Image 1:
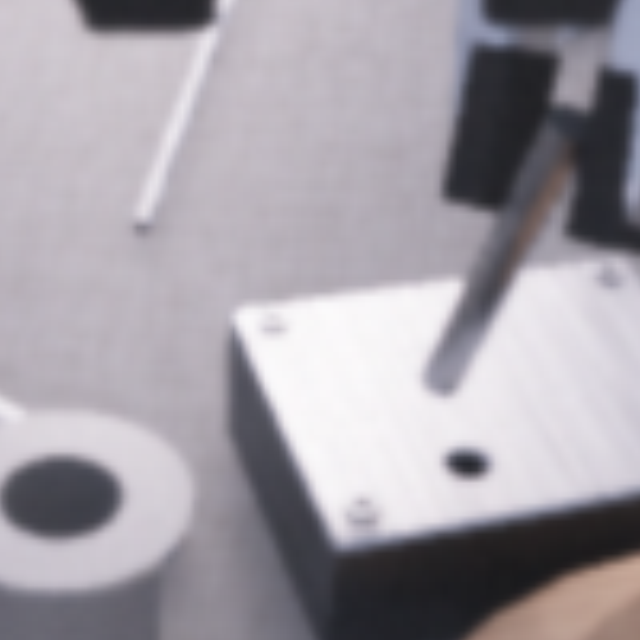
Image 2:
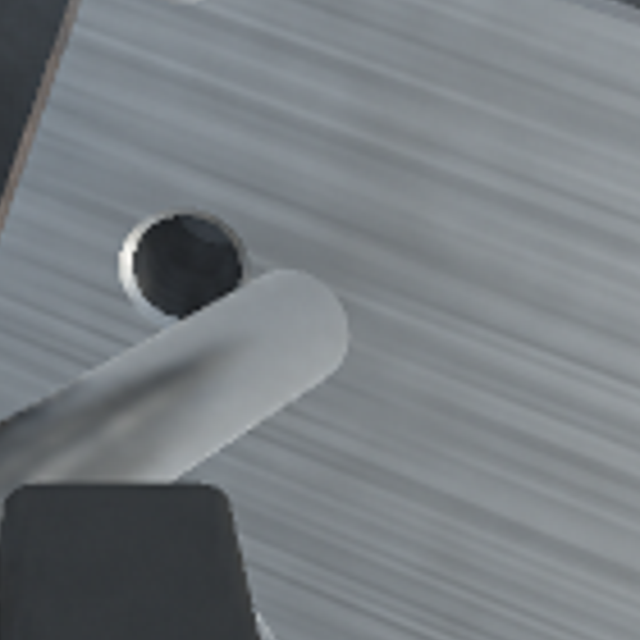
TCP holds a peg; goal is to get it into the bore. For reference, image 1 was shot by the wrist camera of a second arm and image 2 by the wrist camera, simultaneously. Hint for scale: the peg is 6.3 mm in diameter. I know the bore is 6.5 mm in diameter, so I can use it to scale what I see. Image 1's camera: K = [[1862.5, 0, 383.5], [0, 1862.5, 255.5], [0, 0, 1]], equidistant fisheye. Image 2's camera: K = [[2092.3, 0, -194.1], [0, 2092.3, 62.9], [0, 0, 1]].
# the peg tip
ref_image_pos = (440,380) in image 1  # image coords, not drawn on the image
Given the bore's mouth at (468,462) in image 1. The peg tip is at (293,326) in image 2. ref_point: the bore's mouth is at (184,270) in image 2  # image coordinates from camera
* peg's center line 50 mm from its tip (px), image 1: (560,147)
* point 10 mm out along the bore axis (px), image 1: (475,408)
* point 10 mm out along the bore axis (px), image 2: (159,322)
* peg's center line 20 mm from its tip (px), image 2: (107,440)
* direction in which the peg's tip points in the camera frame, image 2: [0.61, -0.17, 0.77]
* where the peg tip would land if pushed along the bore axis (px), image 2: (309,272)
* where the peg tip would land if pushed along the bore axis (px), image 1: (433,436)

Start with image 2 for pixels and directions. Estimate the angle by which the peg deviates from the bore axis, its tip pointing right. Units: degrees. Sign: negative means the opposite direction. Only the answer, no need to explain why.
19

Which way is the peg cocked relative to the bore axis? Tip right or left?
right

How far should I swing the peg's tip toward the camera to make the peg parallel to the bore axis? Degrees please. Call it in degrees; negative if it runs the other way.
-7

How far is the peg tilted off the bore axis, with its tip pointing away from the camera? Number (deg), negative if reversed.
-7

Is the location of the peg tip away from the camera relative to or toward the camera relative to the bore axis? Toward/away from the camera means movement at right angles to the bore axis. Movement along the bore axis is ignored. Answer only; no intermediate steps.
toward

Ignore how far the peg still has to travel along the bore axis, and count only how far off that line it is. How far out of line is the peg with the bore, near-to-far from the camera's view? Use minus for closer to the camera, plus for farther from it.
-2.8 mm

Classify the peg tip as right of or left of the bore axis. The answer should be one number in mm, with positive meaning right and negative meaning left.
6.7

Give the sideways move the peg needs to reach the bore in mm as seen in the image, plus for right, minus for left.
-6.7 mm

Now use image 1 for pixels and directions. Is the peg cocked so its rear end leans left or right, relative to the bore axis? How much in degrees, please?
right, 13°

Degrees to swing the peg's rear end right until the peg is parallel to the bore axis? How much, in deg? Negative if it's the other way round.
-13

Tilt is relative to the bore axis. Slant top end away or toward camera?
away

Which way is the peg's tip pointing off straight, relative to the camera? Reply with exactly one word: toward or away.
away
